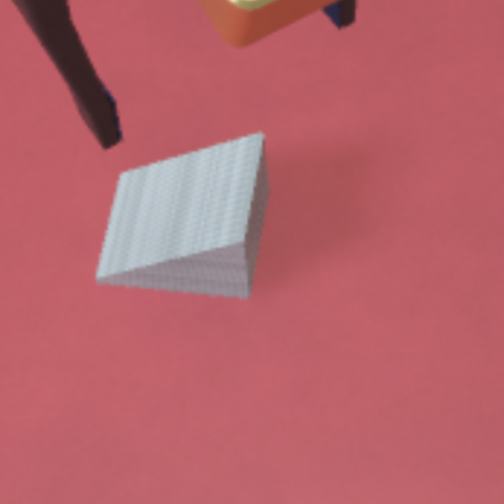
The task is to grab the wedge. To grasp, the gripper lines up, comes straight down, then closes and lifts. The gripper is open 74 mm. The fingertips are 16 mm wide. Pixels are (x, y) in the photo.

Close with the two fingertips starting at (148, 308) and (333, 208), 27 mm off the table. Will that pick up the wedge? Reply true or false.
false
